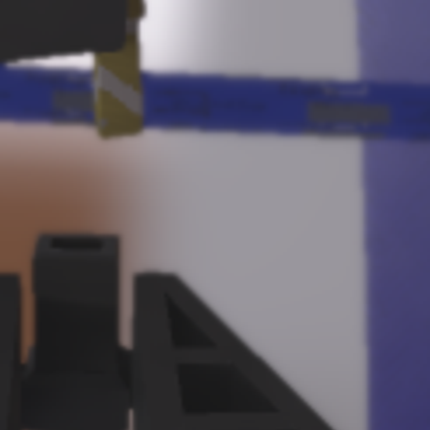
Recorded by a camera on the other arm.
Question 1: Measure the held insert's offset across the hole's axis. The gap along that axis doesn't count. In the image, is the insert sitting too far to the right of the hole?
Yes
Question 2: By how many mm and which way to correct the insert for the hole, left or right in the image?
5.0 mm left
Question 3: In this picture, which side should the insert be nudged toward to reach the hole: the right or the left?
It should be nudged toward the left.
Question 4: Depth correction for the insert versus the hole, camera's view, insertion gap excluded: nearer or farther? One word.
nearer
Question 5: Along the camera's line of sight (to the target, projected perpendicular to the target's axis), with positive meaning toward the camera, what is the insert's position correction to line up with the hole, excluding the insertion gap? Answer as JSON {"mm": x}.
{"mm": 6.4}
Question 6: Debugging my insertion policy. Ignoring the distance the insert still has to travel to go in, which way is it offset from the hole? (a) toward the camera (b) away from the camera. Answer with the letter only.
b
